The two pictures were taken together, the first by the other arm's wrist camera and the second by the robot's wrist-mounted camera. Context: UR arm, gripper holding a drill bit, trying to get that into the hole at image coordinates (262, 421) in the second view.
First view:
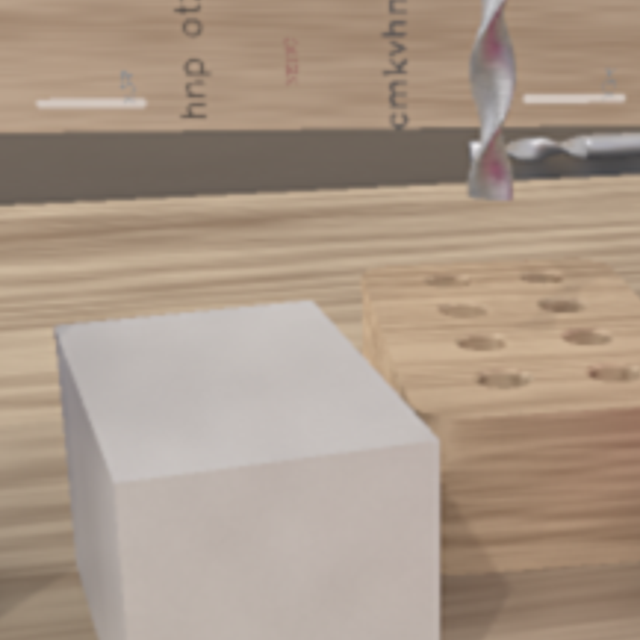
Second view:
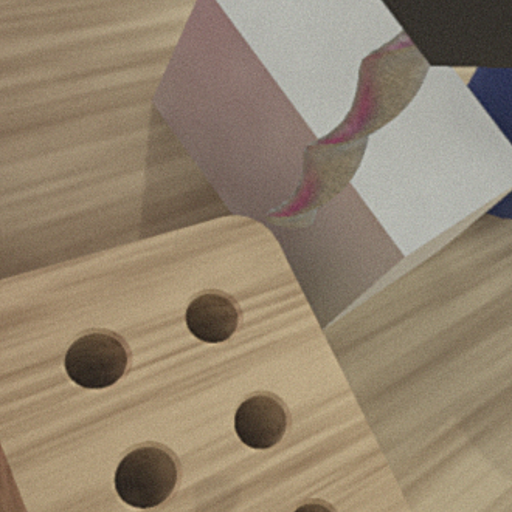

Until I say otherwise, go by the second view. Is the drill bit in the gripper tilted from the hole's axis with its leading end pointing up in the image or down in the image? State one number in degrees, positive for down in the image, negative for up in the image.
2
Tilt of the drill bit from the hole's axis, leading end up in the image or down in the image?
down
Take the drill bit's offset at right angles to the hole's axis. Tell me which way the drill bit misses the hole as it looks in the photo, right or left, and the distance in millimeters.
Left, 8.4 millimeters
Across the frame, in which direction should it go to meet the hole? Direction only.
right
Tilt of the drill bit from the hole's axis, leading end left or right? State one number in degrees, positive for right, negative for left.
1
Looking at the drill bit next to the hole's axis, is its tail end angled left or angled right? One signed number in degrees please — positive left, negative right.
1
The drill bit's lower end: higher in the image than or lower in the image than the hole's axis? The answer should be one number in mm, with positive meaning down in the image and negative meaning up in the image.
-17.0
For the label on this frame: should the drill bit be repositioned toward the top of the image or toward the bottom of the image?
Bottom
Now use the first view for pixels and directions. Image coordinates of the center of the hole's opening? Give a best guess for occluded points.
(482, 341)
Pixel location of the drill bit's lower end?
(490, 197)
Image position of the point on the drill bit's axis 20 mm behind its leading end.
(492, 50)
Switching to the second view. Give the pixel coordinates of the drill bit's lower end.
(289, 218)
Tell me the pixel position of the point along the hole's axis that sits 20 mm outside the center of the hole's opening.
(316, 378)
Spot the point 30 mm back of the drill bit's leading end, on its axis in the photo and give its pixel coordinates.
(392, 72)
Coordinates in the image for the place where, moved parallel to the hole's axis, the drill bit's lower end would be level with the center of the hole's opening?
(223, 298)
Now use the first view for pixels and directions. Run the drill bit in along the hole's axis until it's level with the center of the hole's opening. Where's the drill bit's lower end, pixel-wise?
(488, 383)
